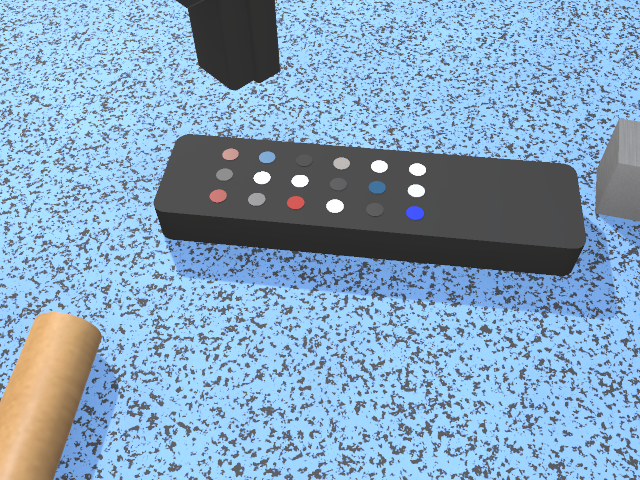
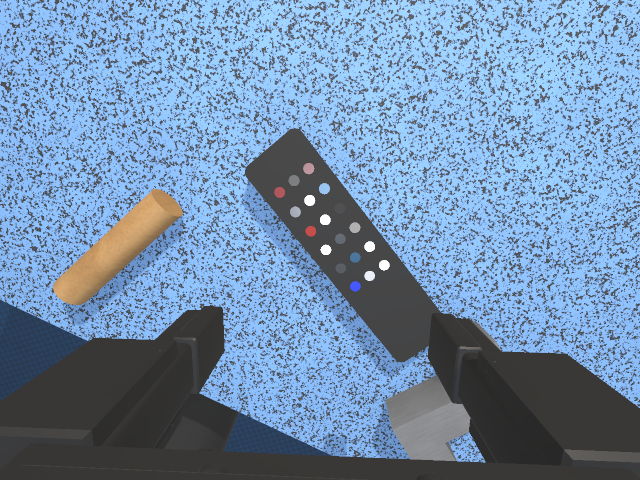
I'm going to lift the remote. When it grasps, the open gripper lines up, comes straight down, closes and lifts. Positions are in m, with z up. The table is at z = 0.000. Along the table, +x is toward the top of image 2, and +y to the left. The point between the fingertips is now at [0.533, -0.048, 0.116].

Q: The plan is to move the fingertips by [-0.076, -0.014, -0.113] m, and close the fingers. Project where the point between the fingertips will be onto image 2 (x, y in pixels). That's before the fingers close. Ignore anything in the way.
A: [345, 355]

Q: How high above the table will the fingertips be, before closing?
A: 0.002 m

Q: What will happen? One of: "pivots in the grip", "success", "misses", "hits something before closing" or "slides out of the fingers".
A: hits something before closing

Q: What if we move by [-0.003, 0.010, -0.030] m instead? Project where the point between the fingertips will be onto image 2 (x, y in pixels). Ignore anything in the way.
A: [305, 308]

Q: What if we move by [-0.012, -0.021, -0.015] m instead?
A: [377, 344]

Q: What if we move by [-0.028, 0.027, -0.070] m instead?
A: [282, 319]

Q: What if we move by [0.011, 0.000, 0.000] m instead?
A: [326, 305]
